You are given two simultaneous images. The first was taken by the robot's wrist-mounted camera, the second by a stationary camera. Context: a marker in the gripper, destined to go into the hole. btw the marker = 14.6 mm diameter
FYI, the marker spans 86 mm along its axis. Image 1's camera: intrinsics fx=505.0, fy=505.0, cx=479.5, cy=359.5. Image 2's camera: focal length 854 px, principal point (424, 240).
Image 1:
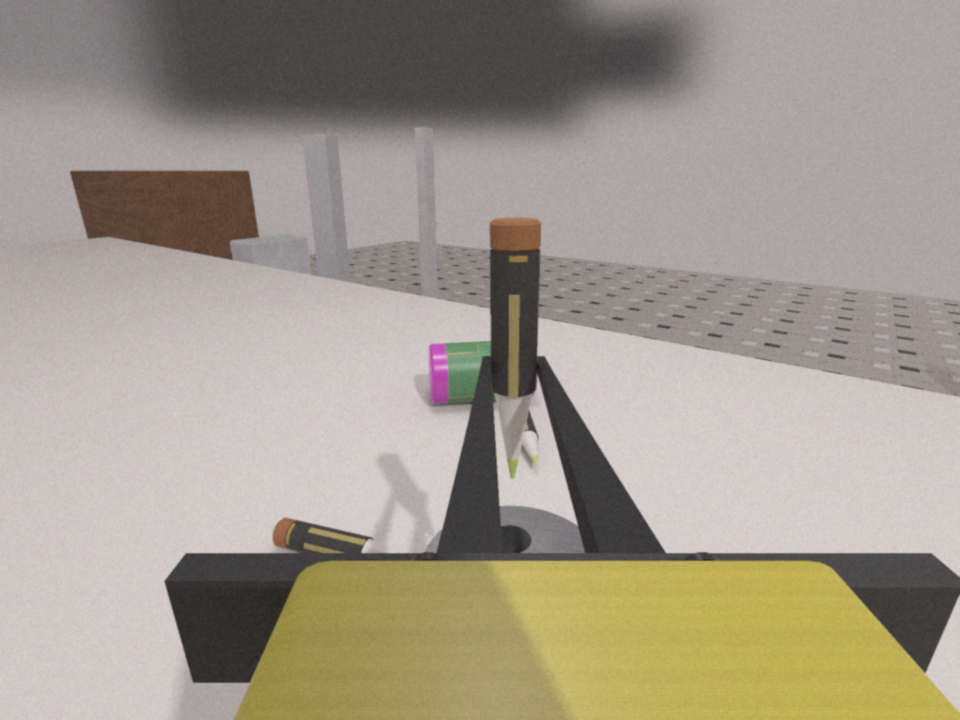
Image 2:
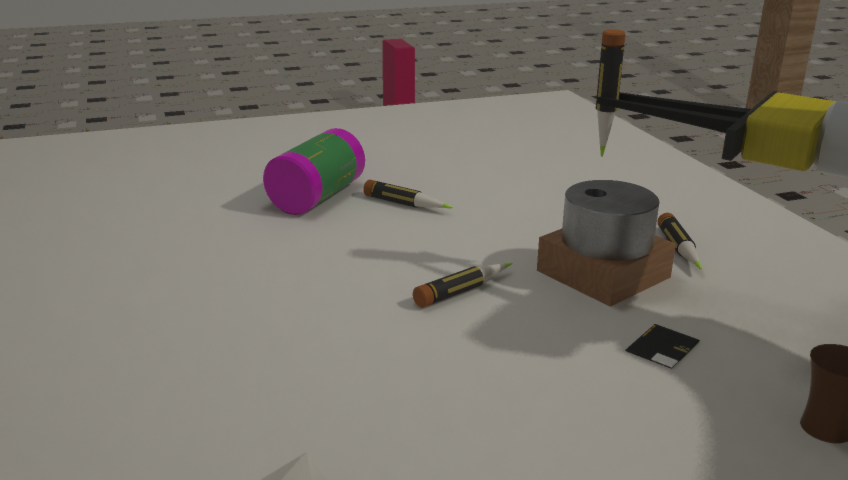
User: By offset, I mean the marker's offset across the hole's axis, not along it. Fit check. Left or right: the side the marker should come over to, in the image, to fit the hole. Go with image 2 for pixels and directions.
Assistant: Left

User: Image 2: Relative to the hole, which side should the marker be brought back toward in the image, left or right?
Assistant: Left

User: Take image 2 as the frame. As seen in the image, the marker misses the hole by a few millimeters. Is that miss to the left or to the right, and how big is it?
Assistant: To the right, 1.7 mm
